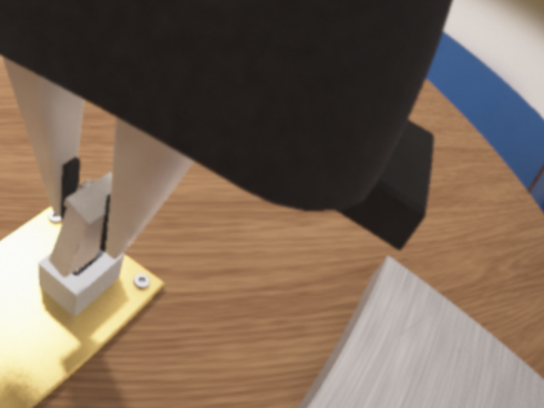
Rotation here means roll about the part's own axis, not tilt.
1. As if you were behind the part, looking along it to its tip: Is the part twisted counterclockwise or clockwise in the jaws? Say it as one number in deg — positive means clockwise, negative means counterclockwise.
3
